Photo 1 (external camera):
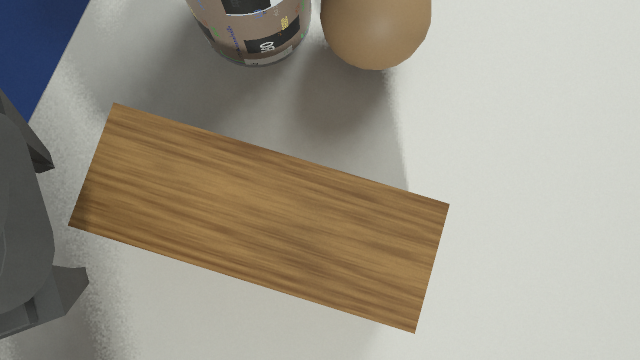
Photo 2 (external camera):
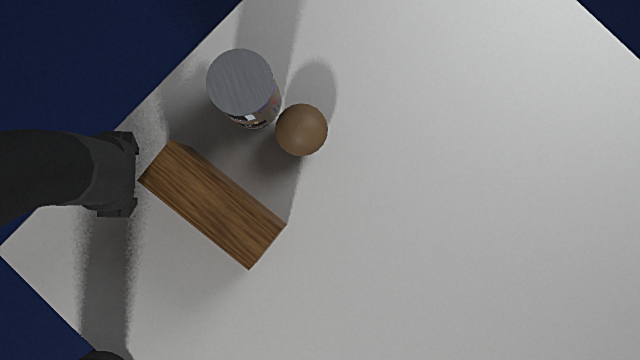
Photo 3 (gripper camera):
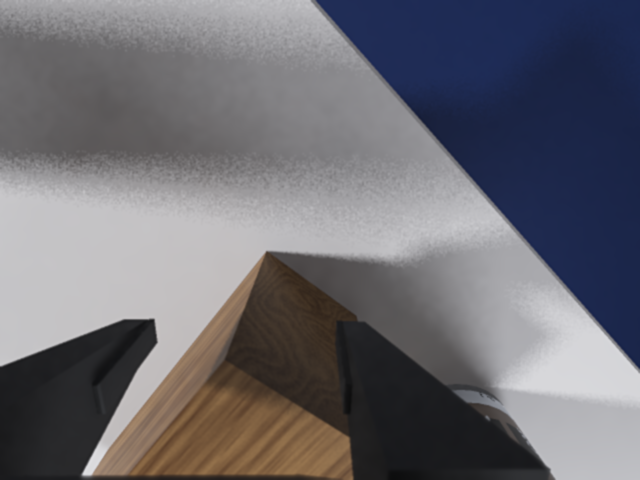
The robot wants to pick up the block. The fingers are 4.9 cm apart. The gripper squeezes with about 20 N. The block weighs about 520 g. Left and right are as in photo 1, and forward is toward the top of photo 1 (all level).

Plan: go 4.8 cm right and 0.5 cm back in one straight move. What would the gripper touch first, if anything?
The block
